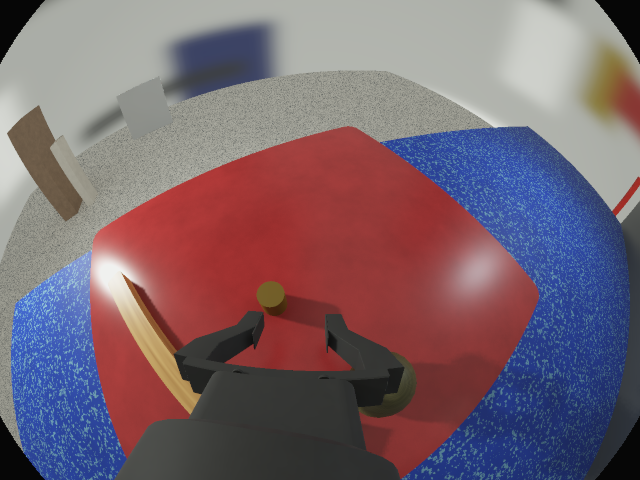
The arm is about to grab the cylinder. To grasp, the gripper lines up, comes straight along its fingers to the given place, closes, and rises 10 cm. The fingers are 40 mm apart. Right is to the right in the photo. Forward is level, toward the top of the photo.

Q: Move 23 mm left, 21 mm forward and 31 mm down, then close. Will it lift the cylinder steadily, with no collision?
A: No.

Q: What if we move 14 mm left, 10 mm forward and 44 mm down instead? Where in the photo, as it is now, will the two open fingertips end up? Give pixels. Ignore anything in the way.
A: (258, 320) and (305, 323)

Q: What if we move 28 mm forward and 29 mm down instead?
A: (274, 296) and (322, 298)

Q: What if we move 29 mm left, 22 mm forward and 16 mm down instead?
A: (234, 295) and (284, 298)

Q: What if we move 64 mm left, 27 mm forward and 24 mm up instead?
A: (175, 260) and (226, 263)
